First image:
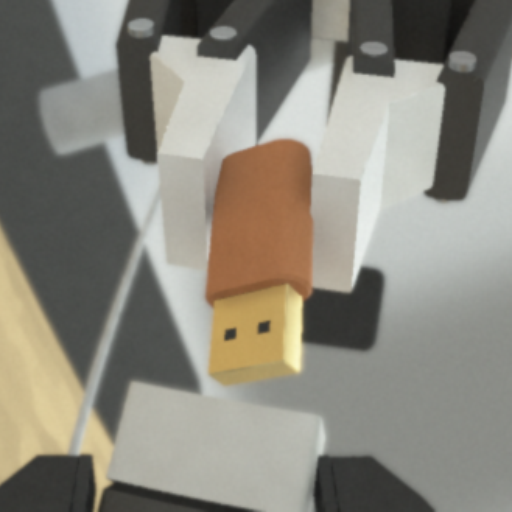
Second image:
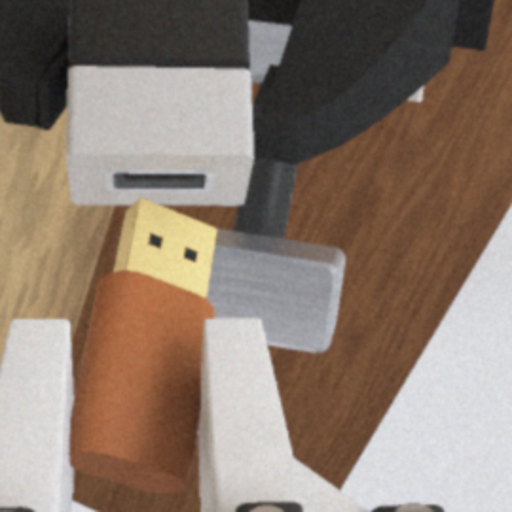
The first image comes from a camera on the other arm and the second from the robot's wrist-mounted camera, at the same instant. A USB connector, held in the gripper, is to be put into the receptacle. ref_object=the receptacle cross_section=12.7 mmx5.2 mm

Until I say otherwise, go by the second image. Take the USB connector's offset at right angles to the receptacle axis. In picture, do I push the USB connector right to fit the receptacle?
No
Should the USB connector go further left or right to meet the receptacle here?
left
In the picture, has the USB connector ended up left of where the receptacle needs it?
No
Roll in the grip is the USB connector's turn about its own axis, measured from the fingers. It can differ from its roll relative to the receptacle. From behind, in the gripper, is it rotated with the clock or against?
with
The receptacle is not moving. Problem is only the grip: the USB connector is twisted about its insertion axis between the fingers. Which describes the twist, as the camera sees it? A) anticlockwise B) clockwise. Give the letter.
B
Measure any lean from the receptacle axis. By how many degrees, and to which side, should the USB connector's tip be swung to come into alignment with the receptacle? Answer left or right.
9.1 degrees, left
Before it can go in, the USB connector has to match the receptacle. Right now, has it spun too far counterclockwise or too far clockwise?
clockwise
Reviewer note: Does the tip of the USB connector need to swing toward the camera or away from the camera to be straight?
The tip needs to swing 10.0° toward the camera.
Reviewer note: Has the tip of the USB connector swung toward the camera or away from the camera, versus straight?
The tip has swung 10.0° away from the camera.
